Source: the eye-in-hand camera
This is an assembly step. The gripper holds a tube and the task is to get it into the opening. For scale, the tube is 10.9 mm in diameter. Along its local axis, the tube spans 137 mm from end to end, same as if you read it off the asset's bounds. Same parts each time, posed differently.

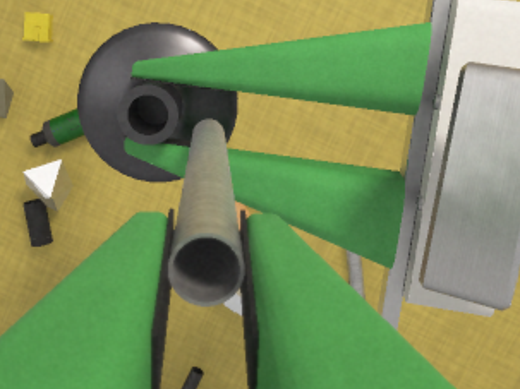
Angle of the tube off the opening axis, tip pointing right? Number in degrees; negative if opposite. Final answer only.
0
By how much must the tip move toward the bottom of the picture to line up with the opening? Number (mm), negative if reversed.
-6.5
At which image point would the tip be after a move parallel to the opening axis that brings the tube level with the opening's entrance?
x=208, y=133

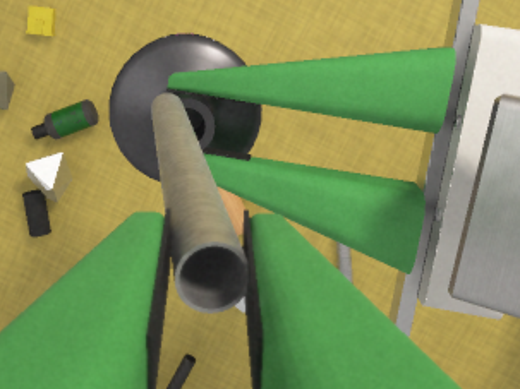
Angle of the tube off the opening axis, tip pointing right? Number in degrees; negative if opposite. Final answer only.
-4
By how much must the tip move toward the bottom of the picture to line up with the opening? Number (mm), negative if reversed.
8.6
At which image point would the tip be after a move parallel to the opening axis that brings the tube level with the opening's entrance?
x=168, y=103

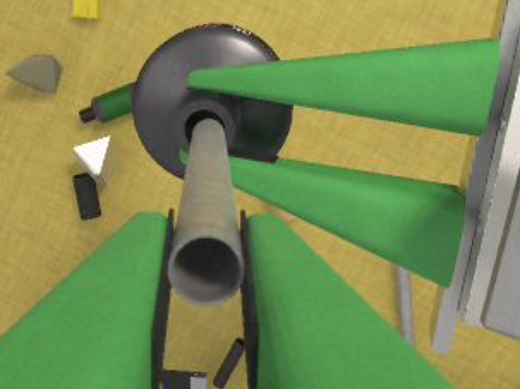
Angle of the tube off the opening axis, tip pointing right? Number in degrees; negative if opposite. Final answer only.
-4
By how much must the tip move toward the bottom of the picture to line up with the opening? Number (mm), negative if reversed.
-1.6
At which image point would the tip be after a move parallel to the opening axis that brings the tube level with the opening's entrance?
x=208, y=134

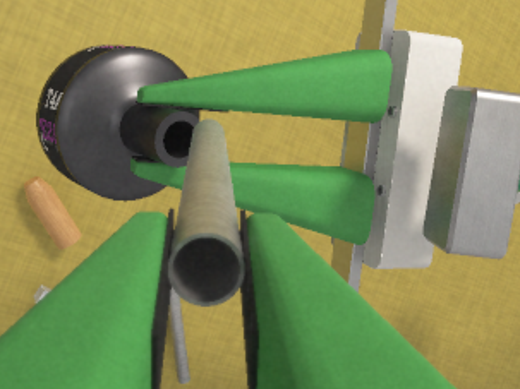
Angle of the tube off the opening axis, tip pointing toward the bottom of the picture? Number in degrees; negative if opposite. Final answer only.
-8
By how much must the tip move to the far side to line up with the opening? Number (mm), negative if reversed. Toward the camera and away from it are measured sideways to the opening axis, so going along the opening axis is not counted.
1.5
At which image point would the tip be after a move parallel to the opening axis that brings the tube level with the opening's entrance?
x=180, y=127
